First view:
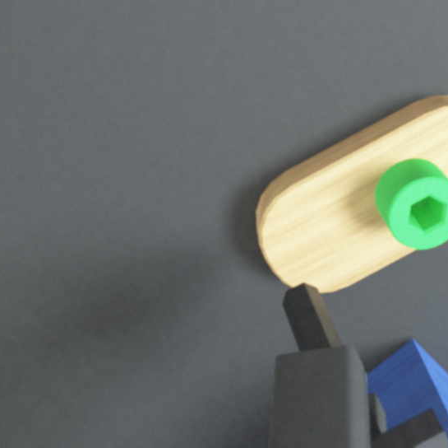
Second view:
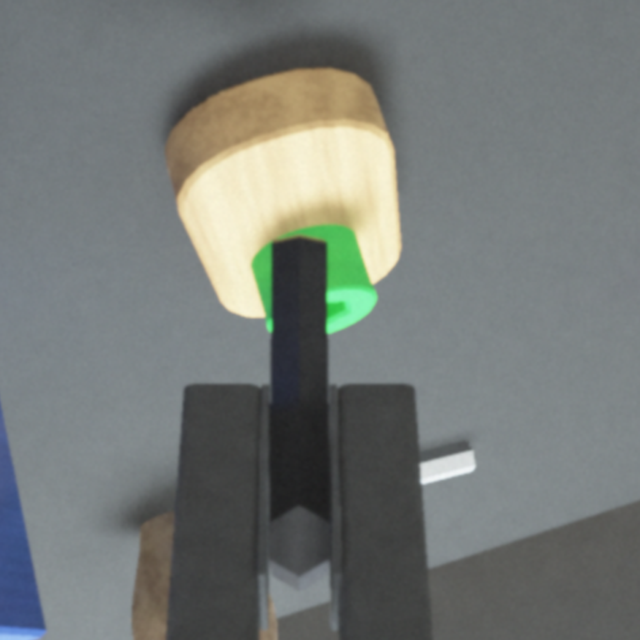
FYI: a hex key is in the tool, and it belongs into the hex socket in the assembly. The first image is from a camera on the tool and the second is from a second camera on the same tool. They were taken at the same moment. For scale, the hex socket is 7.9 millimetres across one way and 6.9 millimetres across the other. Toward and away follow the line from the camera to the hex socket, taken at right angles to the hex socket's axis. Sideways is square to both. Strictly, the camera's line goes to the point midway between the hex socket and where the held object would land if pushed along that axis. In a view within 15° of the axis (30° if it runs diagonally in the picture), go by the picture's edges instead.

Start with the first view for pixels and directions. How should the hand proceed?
Tilt the hex key's rear end 3 degrees left and 16 degrees to the near side, pivoting on its tip. Roll it 6 degrees counterclockwise, as seen from its rear end. Move the hex key 28.7 mm right and 2.7 mm to the near side. Then guide it straight in.
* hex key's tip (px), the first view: (299, 294)
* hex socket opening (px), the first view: (427, 215)
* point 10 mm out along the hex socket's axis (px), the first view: (445, 241)
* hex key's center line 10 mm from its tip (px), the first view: (316, 335)
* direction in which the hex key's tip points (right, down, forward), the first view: [-0.34, -0.54, 0.77]
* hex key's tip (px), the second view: (299, 244)
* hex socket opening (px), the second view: (323, 314)
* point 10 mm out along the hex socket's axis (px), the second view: (343, 380)
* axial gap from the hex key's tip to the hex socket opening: 2.0 mm
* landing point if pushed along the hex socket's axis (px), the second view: (294, 229)
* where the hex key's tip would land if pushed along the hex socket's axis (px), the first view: (297, 287)
